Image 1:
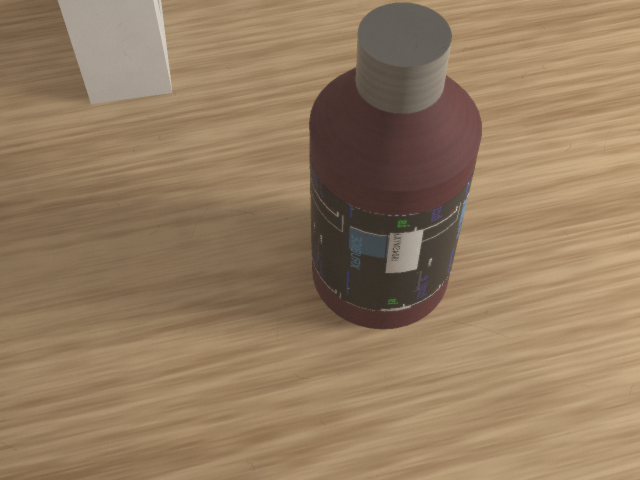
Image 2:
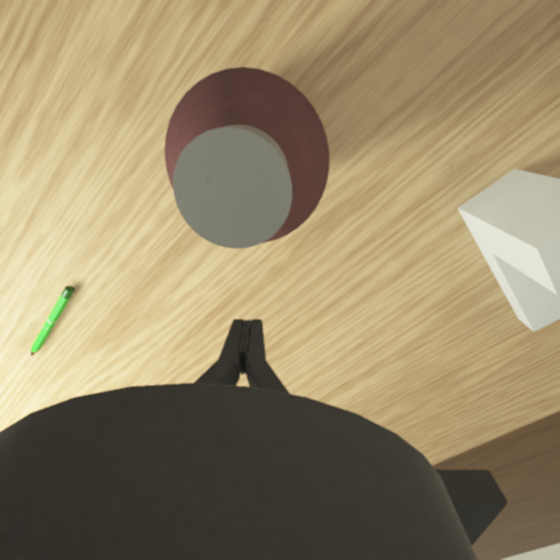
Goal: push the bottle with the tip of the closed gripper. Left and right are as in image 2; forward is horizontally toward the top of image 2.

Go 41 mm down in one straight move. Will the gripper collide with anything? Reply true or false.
false
